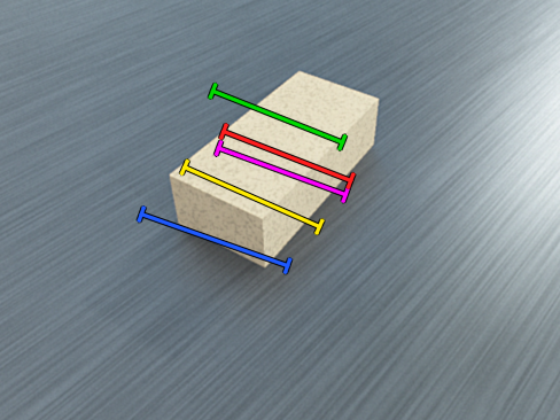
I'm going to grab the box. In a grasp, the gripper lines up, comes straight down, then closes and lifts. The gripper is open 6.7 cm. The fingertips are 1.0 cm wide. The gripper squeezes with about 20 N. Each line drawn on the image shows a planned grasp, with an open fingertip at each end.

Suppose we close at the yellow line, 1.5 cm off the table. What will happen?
It's held firmly, and lifts cleanly.
